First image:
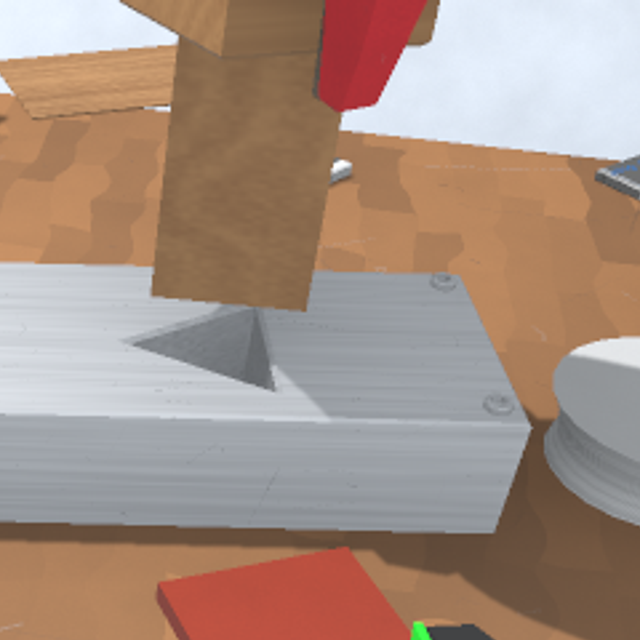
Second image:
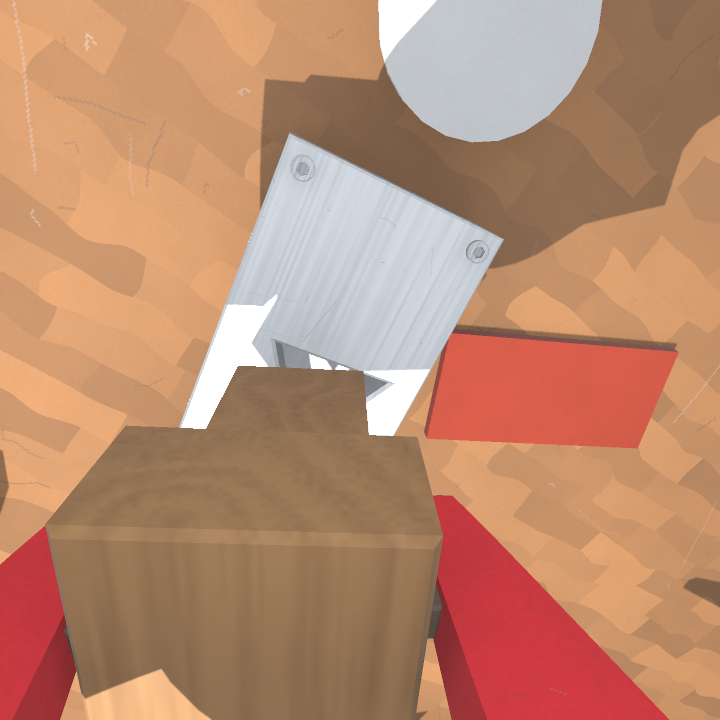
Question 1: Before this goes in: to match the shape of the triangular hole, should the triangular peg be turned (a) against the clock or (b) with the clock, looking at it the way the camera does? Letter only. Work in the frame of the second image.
b

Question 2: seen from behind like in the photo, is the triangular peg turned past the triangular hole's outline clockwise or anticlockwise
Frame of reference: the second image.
anticlockwise

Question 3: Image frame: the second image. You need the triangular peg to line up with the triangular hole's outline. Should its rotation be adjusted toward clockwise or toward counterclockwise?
It should be adjusted toward clockwise.

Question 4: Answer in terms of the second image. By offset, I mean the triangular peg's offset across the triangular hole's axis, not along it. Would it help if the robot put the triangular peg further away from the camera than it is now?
Yes

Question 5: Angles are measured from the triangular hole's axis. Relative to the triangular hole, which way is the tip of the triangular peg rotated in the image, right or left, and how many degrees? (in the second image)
Right, 5 degrees

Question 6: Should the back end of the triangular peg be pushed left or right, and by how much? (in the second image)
Right, 5°

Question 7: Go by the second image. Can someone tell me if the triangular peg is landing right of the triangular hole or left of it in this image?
It's landing left of it.

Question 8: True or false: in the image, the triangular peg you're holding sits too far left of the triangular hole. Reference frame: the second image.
True

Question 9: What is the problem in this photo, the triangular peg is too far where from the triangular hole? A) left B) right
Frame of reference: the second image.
A

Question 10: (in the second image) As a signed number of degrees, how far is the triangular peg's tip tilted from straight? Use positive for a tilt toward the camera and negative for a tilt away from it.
-3°
